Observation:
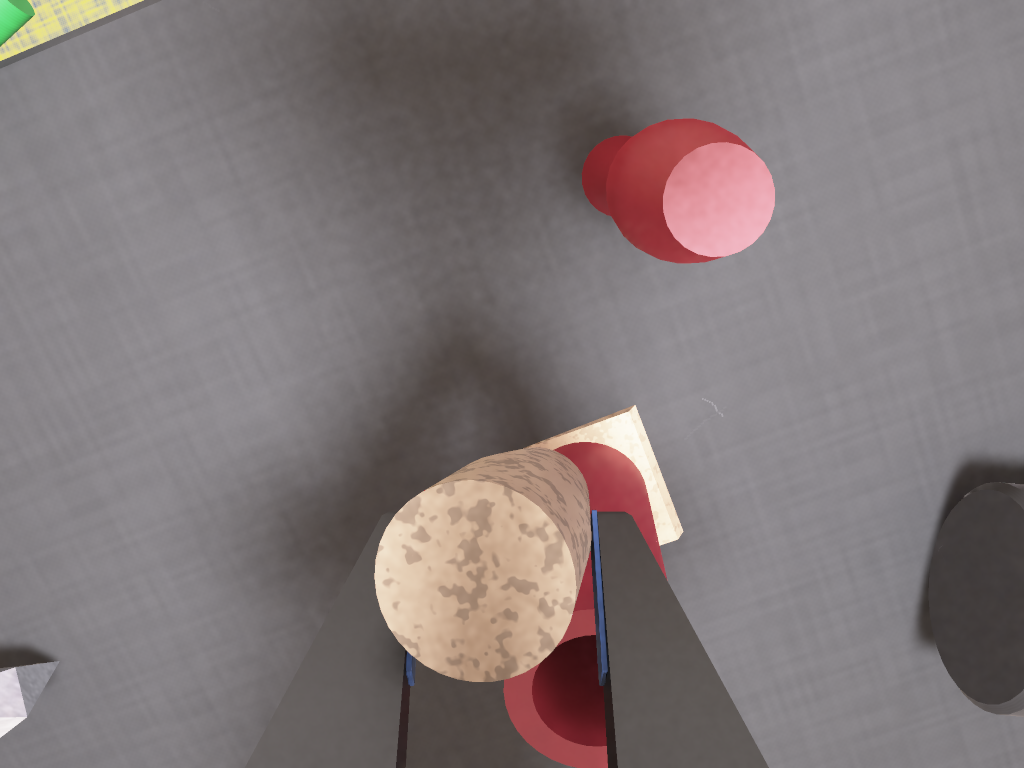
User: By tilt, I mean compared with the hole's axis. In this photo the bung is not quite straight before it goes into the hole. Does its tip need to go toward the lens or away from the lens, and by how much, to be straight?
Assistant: Toward the lens, 11°
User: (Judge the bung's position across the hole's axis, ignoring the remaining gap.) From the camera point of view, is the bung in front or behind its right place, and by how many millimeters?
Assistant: In front, 38.2 mm
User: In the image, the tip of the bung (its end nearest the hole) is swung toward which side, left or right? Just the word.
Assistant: right
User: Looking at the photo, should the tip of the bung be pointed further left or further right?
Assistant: It should be pointed further left.
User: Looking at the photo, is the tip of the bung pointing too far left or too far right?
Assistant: It's pointing too far right.
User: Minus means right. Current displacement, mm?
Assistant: 9.4 mm
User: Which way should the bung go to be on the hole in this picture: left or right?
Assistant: right
